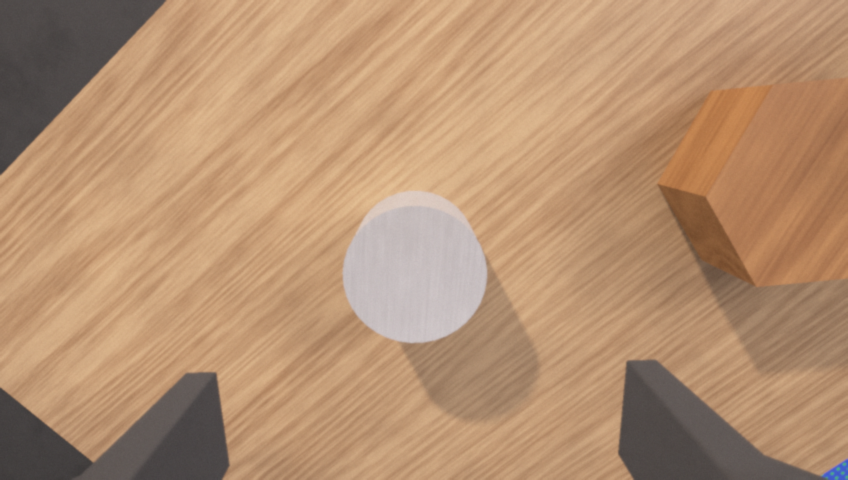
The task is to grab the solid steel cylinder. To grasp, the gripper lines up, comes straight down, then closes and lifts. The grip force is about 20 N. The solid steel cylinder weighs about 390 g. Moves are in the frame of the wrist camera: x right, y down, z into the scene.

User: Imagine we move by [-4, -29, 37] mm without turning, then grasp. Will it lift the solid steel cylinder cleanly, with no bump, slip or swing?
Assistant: No.

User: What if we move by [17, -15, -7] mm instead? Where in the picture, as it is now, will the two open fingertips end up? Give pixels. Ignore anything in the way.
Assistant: [293, 361] and [721, 350]

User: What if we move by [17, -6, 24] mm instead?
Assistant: [324, 363] and [647, 354]

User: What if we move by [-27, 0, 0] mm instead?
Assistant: [98, 420] and [498, 408]

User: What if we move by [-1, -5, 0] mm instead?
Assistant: [218, 396] and [616, 385]
